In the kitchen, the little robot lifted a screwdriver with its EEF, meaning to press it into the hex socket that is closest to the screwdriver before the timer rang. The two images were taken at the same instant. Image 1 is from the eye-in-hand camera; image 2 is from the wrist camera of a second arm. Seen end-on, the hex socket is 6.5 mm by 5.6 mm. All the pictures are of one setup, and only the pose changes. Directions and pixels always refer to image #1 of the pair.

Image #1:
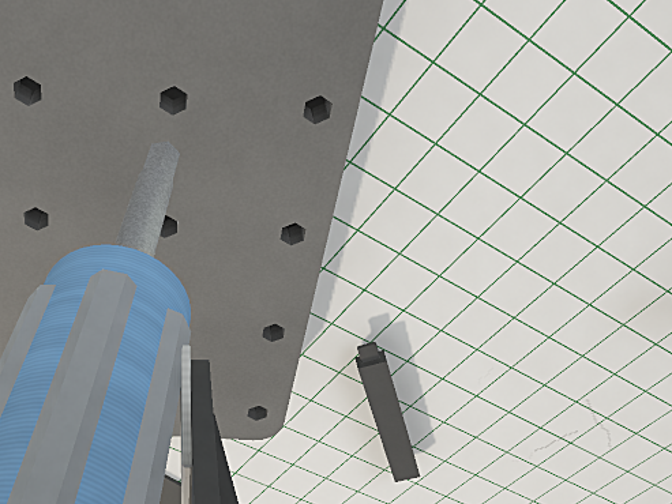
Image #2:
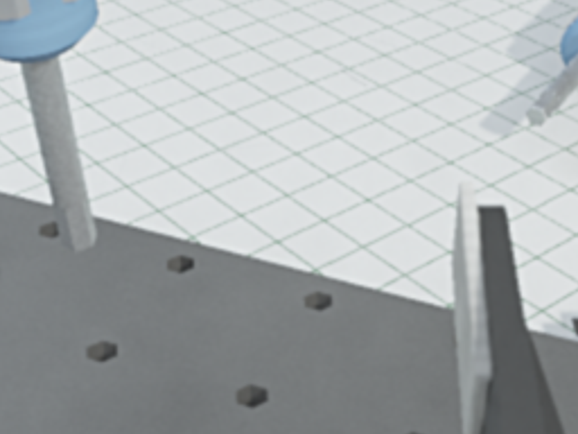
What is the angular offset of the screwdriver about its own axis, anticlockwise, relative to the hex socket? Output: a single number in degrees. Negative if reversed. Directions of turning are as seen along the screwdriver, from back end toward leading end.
-13
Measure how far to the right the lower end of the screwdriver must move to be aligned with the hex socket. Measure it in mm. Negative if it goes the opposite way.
1.5
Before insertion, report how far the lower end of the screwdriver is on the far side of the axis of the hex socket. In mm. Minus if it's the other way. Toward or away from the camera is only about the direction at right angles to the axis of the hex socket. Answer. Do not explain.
-1.1
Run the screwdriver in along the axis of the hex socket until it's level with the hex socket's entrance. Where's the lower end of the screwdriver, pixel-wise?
[166, 95]
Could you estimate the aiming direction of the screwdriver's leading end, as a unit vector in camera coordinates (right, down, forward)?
[0.14, -0.66, 0.74]
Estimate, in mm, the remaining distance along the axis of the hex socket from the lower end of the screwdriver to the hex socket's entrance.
25.4 mm

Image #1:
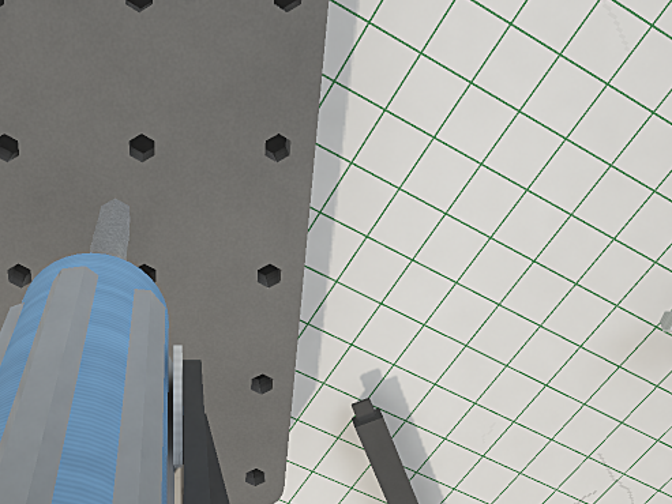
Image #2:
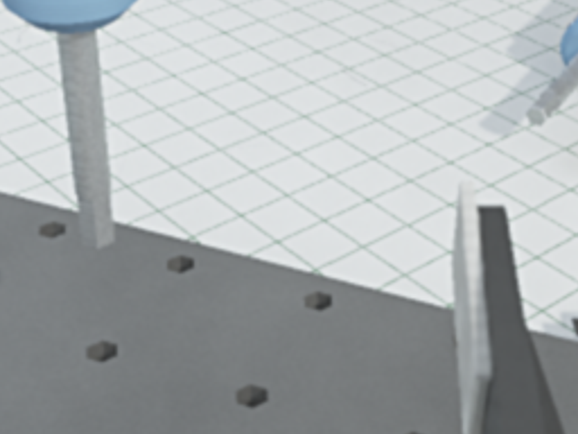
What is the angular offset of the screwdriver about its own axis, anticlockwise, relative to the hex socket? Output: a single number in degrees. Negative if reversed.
0
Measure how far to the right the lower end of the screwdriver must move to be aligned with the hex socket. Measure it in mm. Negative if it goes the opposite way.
3.1
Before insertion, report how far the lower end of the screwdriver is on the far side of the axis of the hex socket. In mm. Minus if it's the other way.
5.4
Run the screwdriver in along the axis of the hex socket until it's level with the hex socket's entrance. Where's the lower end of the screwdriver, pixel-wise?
[124, 169]
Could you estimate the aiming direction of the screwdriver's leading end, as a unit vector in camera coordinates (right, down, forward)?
[0.00, -0.49, 0.87]
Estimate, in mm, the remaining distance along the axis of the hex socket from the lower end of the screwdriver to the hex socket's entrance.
29.2 mm
